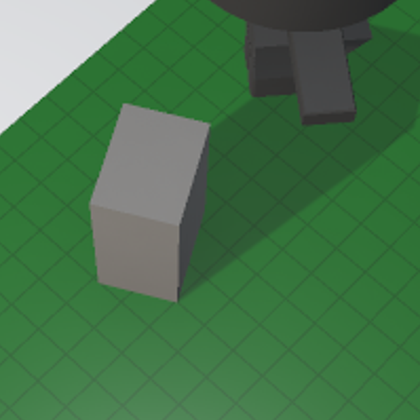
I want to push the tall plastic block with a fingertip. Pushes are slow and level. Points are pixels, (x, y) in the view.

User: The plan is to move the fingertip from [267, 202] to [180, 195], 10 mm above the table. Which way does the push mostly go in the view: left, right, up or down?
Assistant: left

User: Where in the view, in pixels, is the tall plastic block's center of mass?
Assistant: [151, 207]

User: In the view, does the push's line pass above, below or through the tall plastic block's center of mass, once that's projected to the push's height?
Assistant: Above it

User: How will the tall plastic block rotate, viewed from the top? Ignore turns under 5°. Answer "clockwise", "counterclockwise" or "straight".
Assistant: counterclockwise
